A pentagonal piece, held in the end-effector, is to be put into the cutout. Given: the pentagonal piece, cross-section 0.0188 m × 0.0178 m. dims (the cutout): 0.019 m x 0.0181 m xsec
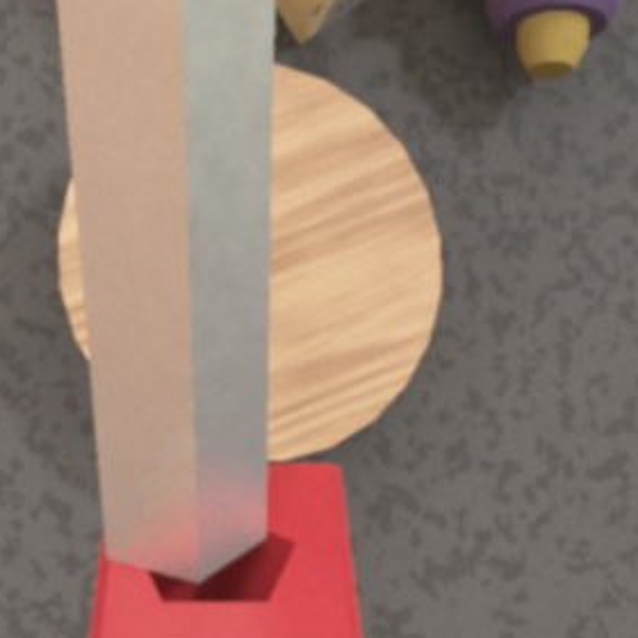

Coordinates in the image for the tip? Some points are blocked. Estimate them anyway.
[182, 532]
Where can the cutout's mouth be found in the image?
[215, 558]
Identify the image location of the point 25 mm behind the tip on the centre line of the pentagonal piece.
[174, 335]
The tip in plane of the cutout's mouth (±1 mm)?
Yes
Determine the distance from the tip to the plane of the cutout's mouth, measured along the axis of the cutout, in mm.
0.2
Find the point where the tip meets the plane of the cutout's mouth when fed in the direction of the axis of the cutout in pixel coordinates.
[182, 534]
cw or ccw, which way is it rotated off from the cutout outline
cw
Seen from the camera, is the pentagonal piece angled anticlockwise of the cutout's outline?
No
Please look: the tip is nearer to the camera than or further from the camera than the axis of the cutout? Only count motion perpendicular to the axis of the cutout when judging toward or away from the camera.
Further
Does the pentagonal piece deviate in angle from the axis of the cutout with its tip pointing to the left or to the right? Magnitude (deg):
1° right
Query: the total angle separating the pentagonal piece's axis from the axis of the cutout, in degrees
1
